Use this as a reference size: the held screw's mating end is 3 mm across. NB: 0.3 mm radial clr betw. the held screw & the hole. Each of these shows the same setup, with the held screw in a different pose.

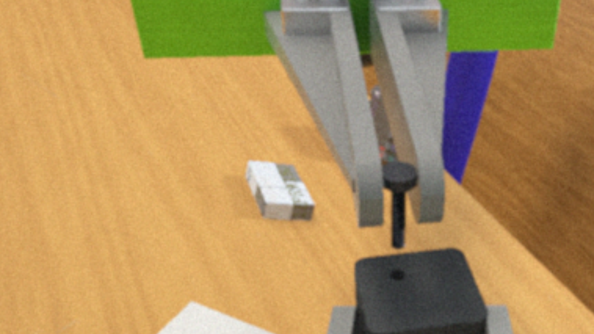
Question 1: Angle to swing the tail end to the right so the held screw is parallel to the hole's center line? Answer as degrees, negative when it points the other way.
0
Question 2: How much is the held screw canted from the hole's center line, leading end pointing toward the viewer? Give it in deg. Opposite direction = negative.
0
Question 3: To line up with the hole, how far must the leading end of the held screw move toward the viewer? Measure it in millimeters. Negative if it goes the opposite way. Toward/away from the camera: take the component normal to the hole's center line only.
0.0

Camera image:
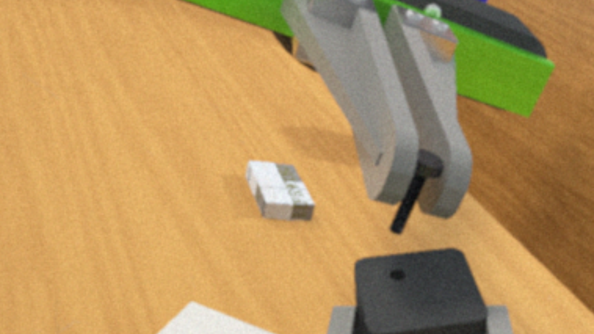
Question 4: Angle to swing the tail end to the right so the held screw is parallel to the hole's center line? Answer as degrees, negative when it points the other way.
-20
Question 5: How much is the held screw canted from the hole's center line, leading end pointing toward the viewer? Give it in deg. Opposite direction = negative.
6
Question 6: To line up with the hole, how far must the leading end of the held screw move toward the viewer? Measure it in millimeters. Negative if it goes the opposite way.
3.1

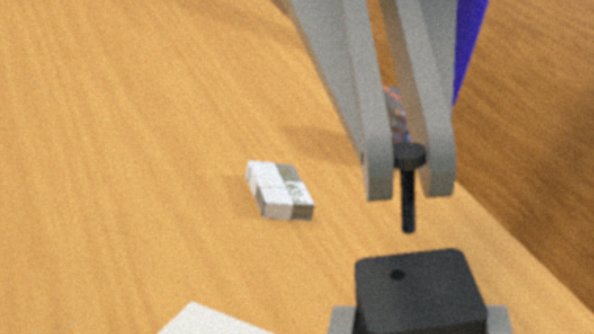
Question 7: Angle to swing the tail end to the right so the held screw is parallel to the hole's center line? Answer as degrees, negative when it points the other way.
2
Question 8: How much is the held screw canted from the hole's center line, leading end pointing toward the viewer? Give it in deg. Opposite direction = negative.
5
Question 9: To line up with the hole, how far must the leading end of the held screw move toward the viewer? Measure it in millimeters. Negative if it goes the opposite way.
-0.6
